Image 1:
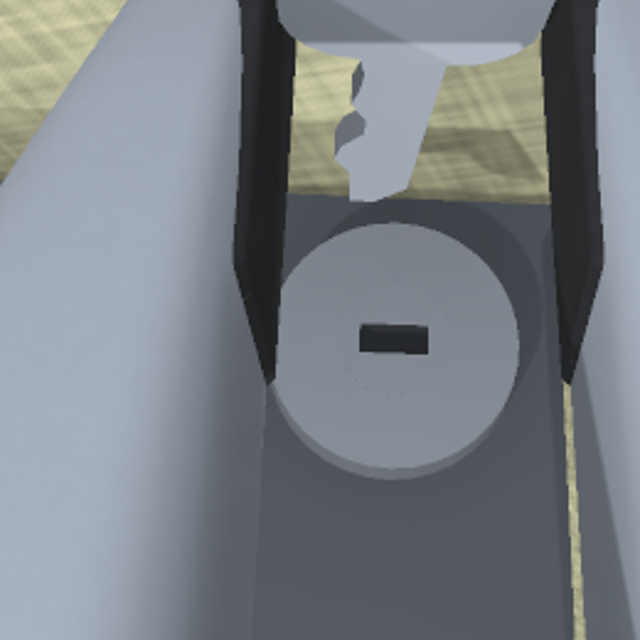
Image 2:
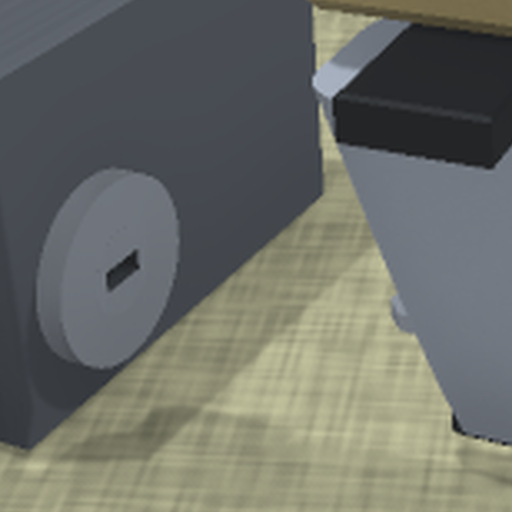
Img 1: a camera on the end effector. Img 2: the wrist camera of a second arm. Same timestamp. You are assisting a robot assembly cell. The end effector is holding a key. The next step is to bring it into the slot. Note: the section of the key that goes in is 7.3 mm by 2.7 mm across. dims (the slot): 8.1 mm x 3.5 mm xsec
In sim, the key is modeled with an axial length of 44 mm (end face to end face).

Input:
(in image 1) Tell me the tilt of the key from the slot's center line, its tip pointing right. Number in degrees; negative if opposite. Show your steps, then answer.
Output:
Tip at (361, 187)
20 mm back along its center line: (391, 72)
If it were straight, that would be at (368, 70)
The difference has a component of 23.0 px right
At about 12.9 px/mm, that's 23.0 / 12.9 = 1.8 mm
Its back end leans asin(1.8 / 20) = 5° that way, so its tip points left
=> -5
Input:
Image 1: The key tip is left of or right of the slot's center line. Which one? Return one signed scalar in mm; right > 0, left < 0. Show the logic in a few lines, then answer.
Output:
Tip at (361, 187), slot at (393, 338)
Gap along the axis ≈ 44.1 mm
Pushed straight in, it lands at (351, 358)
Its miss has a component of 40.6 px left
Scale that way ≈ 8.52 px/mm
Offset = 40.6 / 8.52 = 4.8 mm
=> -4.8
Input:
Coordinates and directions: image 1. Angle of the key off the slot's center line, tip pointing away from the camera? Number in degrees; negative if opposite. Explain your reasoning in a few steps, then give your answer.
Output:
If it were straight, the key would be seen about 27° from end-on
It's seen about 27° from end-on
Its back end leans 27 - 27 = 0°
=> 0
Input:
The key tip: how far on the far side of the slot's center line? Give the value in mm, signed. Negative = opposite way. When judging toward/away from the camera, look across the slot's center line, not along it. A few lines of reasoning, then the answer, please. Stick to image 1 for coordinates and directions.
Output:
Image 1: tip at (361, 187), slot at (393, 338)
Image 2: tip at (394, 303), slot at (122, 270)
Let g be the gap along the axis, d the offset away from image 1's camera, and s the offset to the right in image 1
s ≈ -4.8 mm
In image 1 it looks 12.6 mm out along the axis: 0.35 g + 0.94 d + 0.04 s = 12.6
In image 2 it looks 38.2 mm out along the axis: 0.84 g + 0.3 d - 0.46 s = 38.2
Solving: g = 43.8 mm, d = -2.7 mm
=> -2.7
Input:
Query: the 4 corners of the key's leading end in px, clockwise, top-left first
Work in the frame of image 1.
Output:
(349, 172), (374, 174), (373, 201), (349, 200)
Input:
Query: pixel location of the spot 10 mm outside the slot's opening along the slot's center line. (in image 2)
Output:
(177, 284)
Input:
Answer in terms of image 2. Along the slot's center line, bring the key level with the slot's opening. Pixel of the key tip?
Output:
(139, 241)
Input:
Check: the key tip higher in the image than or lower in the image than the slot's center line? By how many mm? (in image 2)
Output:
Higher, 4.9 mm
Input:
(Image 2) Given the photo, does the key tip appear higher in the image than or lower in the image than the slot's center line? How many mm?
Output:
Higher, 4.9 mm
